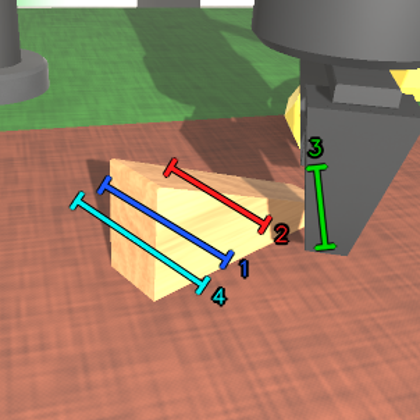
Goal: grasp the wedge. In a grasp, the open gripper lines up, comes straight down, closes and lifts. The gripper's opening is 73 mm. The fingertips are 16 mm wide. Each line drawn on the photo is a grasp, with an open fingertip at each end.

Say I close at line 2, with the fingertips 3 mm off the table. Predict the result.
A finger hits the wedge on the way in.
